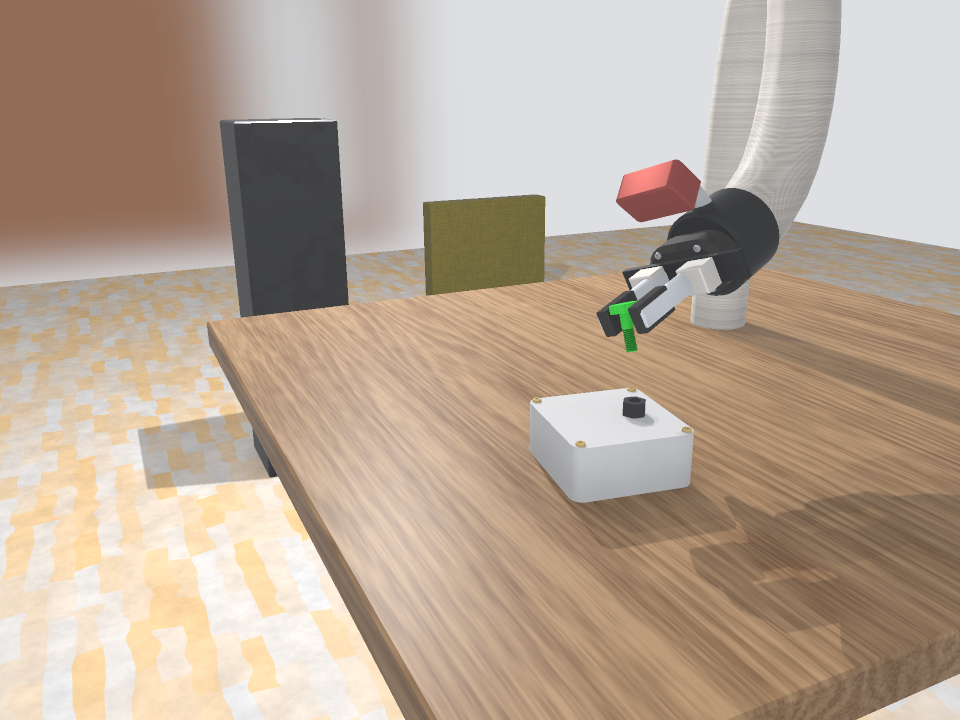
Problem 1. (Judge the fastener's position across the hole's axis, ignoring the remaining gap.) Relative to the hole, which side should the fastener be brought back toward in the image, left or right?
Right
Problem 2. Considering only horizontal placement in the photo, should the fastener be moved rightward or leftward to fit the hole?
It should be moved rightward.
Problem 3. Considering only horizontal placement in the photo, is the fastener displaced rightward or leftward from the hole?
It's displaced leftward.
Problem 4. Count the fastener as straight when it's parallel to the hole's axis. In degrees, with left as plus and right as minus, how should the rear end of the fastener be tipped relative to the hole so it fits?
-13°
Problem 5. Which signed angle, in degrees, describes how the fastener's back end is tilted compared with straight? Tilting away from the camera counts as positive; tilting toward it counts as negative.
+11°
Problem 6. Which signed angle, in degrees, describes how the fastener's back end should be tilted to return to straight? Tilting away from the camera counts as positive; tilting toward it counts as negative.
-11°
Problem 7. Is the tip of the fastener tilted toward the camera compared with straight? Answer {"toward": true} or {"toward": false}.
{"toward": true}
